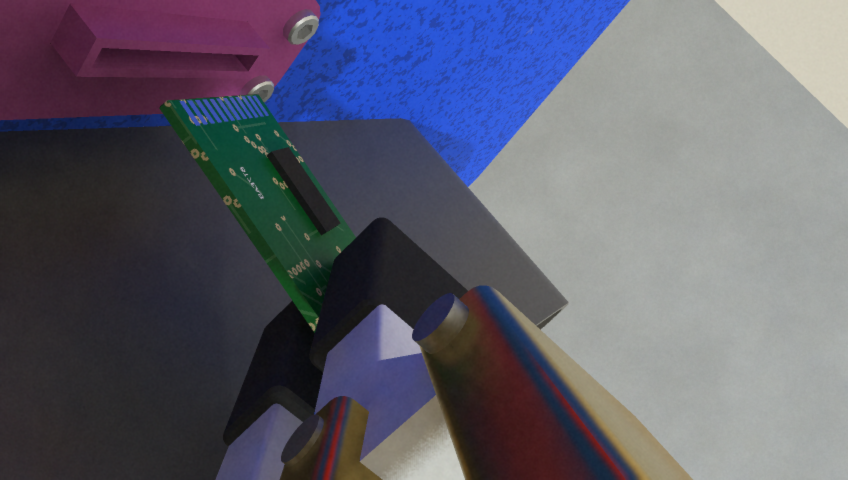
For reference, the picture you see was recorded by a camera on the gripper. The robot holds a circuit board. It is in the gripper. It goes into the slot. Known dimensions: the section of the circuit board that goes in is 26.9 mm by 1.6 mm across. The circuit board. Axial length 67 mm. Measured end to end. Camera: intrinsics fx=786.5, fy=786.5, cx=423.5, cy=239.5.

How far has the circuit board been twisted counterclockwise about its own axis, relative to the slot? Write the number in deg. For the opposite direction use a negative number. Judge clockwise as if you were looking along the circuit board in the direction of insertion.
-13
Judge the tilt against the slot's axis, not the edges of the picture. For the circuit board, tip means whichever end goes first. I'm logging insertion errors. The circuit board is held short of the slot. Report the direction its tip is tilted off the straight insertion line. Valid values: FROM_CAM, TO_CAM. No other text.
TO_CAM
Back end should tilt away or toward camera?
toward
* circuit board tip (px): (213, 99)
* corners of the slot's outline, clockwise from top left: (102, 47), (258, 55), (248, 71), (91, 67)
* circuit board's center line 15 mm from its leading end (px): (276, 190)
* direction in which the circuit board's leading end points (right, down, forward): [-0.56, -0.83, -0.06]
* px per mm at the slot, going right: 7.2
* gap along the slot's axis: 7.4 mm
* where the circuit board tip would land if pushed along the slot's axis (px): (183, 61)
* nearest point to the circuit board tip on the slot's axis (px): (214, 98)
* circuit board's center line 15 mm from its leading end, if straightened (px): (278, 179)
